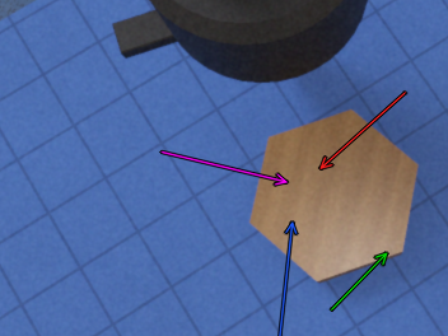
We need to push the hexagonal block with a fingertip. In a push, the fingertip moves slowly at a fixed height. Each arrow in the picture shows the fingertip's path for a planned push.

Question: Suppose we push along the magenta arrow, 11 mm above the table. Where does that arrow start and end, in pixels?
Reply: From (161, 152) to (286, 181)

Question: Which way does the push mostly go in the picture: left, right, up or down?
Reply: right

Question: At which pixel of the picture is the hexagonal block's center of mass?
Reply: (335, 196)

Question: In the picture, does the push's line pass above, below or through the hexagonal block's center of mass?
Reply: Through it

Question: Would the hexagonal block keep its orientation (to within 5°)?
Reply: Yes.
